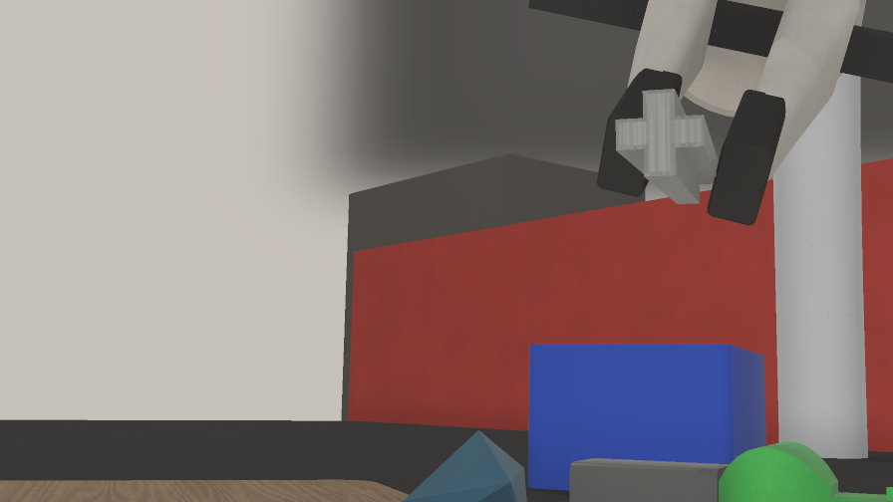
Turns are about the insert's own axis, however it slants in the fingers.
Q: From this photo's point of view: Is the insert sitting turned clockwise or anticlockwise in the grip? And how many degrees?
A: 16° anticlockwise
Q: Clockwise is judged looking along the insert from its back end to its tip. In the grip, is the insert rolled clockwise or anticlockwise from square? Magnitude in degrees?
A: 16° clockwise
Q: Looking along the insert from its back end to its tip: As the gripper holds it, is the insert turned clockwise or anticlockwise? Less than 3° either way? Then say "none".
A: Clockwise
